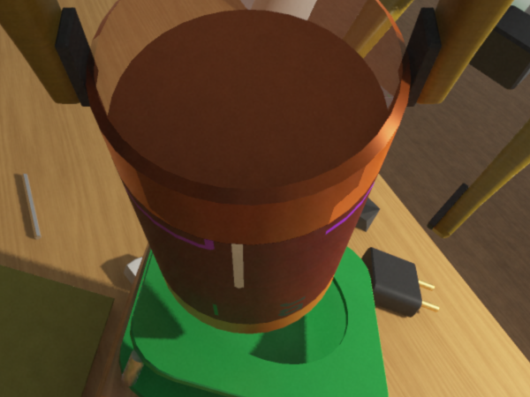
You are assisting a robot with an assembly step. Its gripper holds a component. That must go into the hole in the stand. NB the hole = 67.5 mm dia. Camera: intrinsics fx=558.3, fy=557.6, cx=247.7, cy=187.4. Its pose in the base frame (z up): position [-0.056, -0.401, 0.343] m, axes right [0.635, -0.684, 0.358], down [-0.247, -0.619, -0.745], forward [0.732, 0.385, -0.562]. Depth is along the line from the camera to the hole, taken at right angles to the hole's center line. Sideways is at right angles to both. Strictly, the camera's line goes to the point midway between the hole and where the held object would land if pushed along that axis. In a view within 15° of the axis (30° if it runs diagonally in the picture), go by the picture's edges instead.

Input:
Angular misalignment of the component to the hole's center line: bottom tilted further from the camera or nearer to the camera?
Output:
Further

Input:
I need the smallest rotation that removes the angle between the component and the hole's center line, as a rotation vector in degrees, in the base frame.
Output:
[-4, 33, 0]

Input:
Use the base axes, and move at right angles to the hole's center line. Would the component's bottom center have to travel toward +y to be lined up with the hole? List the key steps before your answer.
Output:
Move to the right ≈ 13.4 mm, along [0.37, -0.93, 0.00]
Move further from the camera ≈ 10.1 mm, along [0.93, 0.37, 0.00]
y: 13.4 × -0.93 + 10.1 × 0.37 = -8.7 mm
Final answer: No

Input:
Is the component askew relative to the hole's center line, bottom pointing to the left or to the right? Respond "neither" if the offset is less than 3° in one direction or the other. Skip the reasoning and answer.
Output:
Right

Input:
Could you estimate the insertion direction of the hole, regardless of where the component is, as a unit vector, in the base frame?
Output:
[0.00, 0.00, -1.00]

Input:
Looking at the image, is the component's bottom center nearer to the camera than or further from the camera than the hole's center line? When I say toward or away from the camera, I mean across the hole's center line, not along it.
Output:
Nearer

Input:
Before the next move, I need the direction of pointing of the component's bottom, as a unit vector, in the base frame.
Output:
[0.54, 0.06, -0.84]

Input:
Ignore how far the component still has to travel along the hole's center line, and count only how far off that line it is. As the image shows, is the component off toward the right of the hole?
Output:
No

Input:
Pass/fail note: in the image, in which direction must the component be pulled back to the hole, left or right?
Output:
Right

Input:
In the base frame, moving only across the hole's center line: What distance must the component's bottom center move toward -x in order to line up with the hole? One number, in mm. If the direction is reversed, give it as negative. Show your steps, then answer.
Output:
Move to the right ≈ 13.4 mm, along [0.37, -0.93, 0.00]
Move further from the camera ≈ 10.1 mm, along [0.93, 0.37, 0.00]
x: 13.4 × 0.37 + 10.1 × 0.93 = 14.4 mm
Final answer: -14.4
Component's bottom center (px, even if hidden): (248, 245)
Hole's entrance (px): (268, 286)
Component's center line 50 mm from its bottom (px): (248, 177)
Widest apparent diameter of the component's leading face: 166 px
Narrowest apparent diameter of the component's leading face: 155 px
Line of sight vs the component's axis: 21°
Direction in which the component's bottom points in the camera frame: [0.00, 0.46, 0.89]
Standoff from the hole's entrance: 21.0 mm
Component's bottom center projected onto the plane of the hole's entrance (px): (227, 284)
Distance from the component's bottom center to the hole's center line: 16.8 mm
